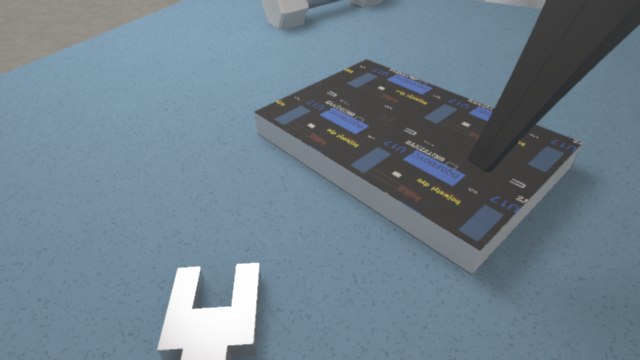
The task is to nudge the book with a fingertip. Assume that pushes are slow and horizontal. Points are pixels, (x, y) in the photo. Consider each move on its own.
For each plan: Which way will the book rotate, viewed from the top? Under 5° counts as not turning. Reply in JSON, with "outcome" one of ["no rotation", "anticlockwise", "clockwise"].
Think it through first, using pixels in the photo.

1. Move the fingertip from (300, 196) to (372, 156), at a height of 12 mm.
Center of mass: (404, 137)
The line of the push goes through the center of mass.
That leaves almost no lever to turn it.
Answer: {"outcome": "no rotation"}

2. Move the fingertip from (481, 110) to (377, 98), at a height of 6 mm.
Center of mass: (404, 137)
Looking along the push, its line passes 67 mm right of the center of mass.
Pushing on the right turns it counterclockwise.
Answer: {"outcome": "anticlockwise"}

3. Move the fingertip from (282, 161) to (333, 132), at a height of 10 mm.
Center of mass: (404, 137)
Looking along the push, its line passes 48 mm left of the center of mass.
Pushing on the left turns it clockwise.
Answer: {"outcome": "clockwise"}

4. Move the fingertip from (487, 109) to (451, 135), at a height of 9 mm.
Center of mass: (404, 137)
Looking along the push, its line passes 23 mm left of the center of mass.
Pushing on the left turns it clockwise.
Answer: {"outcome": "clockwise"}

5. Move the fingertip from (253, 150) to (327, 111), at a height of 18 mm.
Center of mass: (404, 137)
Looking along the push, its line passes 67 mm left of the center of mass.
Pushing on the left turns it clockwise.
Answer: {"outcome": "clockwise"}
